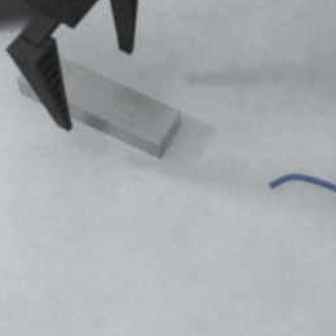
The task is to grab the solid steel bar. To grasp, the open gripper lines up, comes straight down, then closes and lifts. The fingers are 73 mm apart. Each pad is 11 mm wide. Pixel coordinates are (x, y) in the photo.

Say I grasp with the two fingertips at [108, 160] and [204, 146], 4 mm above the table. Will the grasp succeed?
No
